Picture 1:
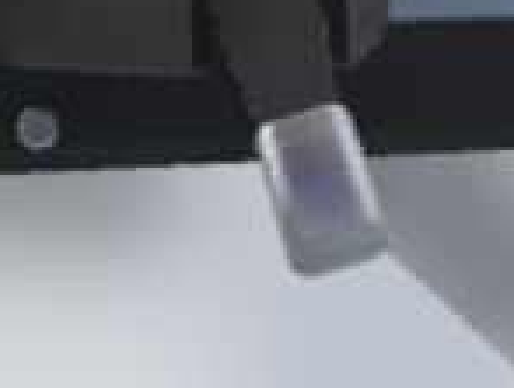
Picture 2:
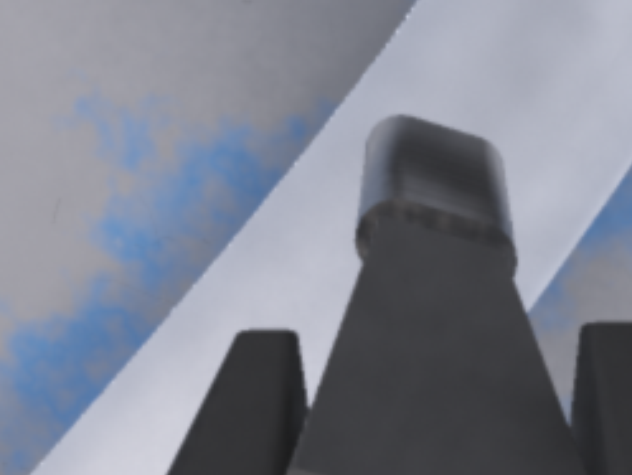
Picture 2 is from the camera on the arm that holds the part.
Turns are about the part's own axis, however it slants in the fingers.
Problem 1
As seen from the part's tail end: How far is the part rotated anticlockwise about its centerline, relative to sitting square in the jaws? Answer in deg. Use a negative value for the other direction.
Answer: -18.5
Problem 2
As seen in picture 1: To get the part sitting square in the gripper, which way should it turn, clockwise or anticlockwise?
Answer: clockwise
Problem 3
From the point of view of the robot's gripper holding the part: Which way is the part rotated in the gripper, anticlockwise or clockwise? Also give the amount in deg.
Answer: 18.5 deg clockwise
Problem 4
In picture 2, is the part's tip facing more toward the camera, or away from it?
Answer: away
